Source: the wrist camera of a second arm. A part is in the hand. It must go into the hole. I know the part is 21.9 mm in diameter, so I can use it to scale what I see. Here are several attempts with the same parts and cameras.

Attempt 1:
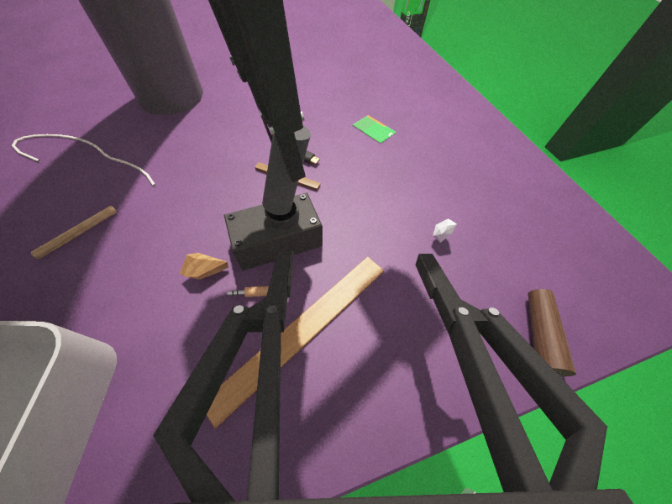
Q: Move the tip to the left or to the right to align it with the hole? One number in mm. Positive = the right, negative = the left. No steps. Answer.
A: 2.7
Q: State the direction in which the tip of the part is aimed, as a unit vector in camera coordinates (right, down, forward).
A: [-0.29, 0.61, 0.73]
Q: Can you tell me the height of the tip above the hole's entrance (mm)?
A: 3.6 mm

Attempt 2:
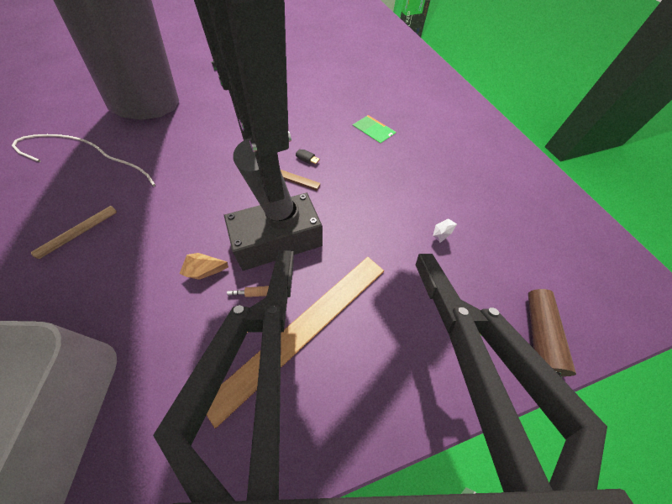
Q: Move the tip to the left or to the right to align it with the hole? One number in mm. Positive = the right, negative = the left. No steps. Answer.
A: 1.7
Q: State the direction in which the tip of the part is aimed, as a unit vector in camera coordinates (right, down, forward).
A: [0.06, 0.32, 0.94]
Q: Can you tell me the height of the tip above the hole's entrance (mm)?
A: 4.6 mm

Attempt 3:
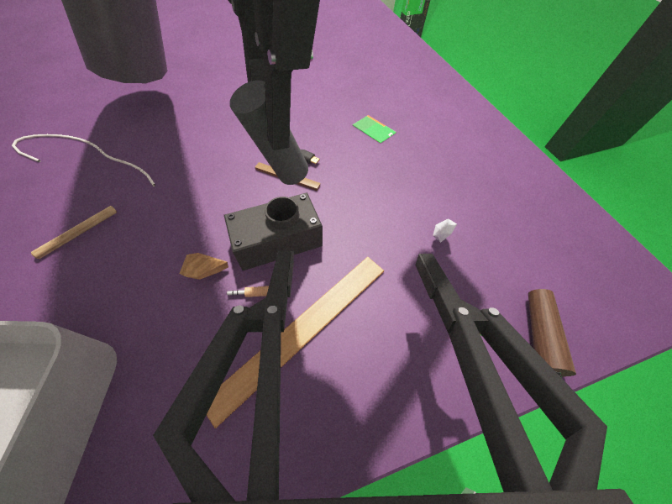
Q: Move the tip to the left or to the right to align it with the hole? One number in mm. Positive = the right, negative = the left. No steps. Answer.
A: -12.6
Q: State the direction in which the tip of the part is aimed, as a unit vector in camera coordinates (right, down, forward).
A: [0.25, 0.36, 0.90]
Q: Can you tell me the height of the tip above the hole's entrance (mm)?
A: 29.0 mm

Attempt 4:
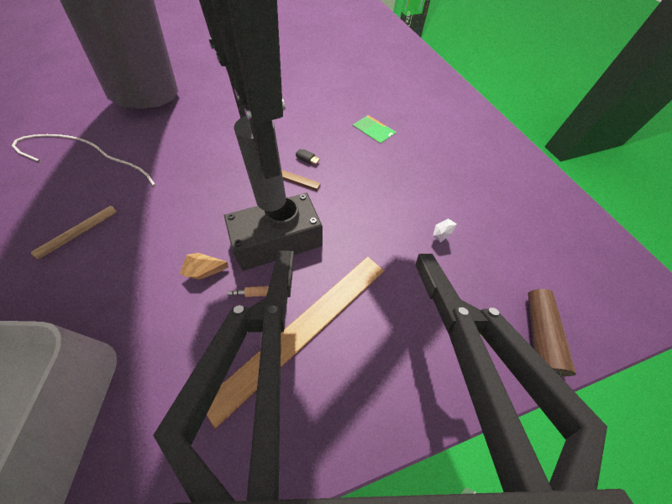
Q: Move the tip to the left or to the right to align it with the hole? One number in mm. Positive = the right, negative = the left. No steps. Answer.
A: 6.0
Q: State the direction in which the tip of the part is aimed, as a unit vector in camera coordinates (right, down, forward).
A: [-0.02, 0.51, 0.86]
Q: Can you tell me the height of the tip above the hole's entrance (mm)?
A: 8.8 mm

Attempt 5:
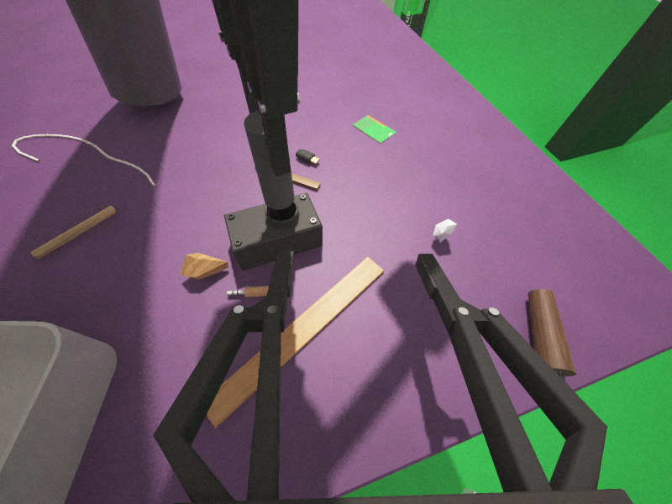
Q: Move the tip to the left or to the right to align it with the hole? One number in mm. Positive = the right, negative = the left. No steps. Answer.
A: 0.0
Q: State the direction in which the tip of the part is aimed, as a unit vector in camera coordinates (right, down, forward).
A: [-0.02, 0.51, 0.86]
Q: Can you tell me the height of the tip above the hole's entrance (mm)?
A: 12.4 mm

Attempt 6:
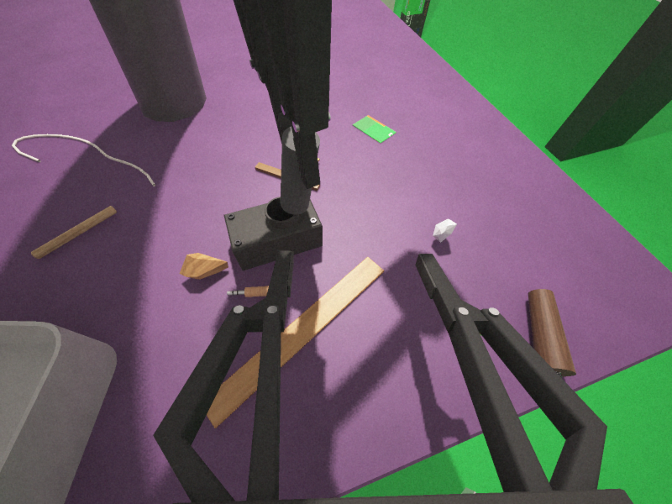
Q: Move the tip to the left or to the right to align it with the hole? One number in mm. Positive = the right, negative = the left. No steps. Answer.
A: -10.6
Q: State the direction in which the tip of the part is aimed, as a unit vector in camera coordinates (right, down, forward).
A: [-0.17, 0.46, 0.87]
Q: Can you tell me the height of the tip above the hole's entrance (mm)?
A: 1.9 mm

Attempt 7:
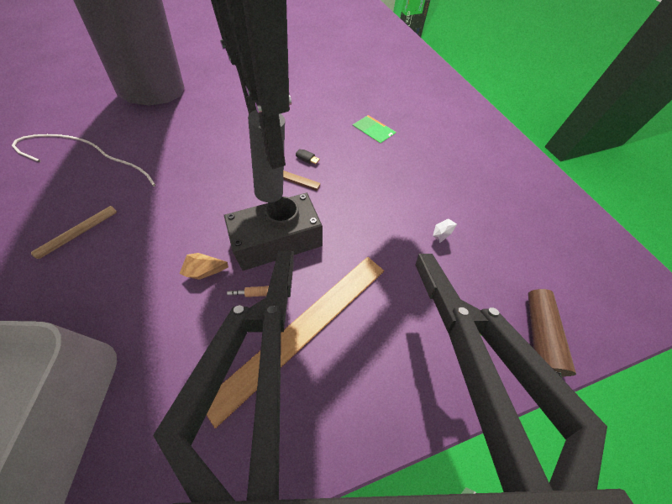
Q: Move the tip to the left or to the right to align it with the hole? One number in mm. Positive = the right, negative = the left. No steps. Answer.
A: 6.8
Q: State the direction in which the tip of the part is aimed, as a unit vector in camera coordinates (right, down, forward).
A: [-0.15, 0.56, 0.81]
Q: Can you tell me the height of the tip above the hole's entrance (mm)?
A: 2.8 mm

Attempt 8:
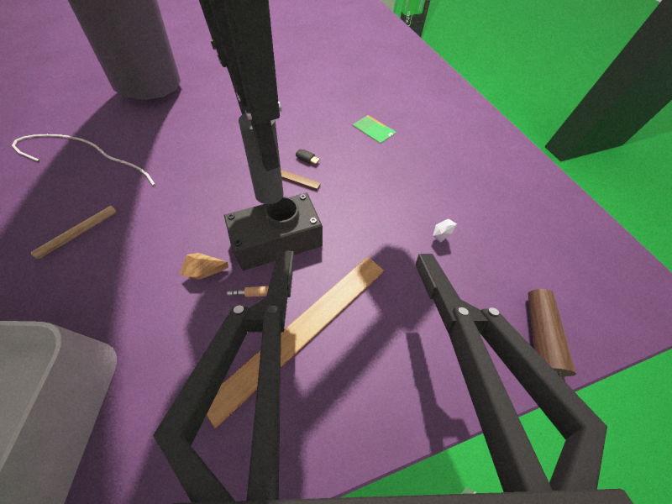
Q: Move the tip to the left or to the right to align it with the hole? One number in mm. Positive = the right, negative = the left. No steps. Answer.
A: 6.7
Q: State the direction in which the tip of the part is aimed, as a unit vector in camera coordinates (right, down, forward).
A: [-0.04, 0.59, 0.81]
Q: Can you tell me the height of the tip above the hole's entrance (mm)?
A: 1.2 mm
